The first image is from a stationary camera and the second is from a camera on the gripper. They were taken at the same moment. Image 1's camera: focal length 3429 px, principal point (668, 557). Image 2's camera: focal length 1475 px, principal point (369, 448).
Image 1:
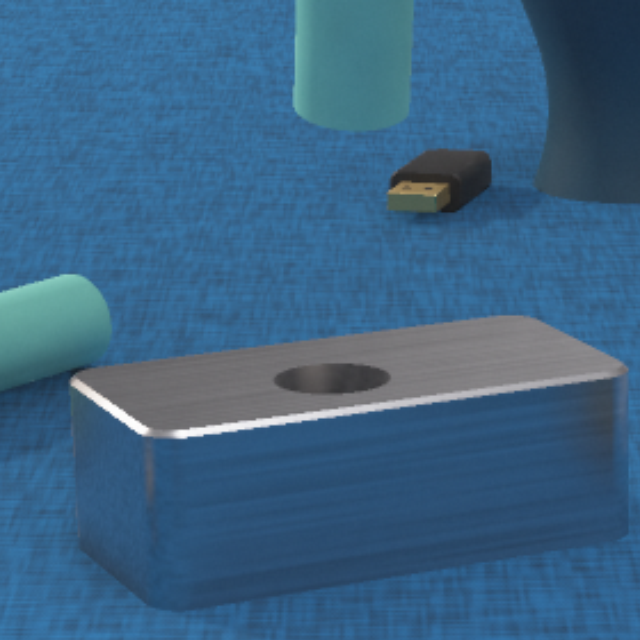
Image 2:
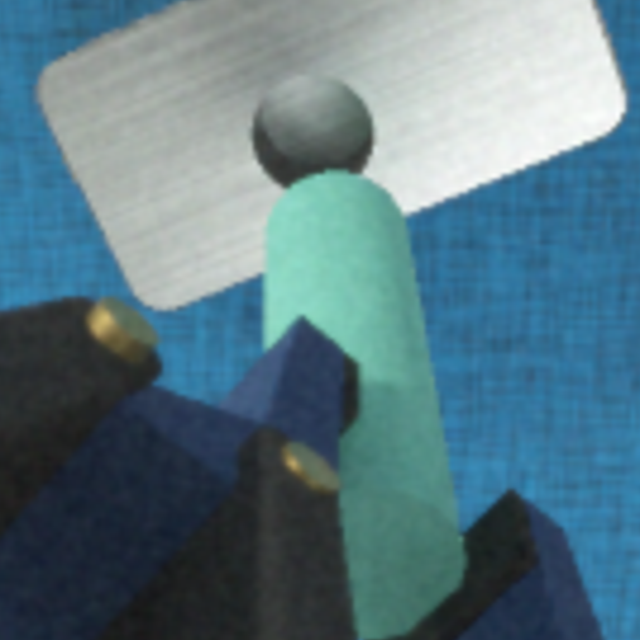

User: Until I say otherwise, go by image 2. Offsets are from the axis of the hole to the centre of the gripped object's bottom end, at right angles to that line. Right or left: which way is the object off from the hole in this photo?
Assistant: It's off to the right.

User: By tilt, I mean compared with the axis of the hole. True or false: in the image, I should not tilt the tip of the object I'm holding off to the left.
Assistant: True

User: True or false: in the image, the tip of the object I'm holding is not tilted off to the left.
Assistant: False

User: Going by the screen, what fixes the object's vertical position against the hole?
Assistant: Bring it higher

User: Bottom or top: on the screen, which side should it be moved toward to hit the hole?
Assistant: top

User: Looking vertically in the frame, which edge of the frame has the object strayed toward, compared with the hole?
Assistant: The bottom edge

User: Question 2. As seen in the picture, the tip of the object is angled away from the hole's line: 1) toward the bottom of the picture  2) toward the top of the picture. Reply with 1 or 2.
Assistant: 2

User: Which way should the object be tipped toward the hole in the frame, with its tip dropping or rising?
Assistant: dropping
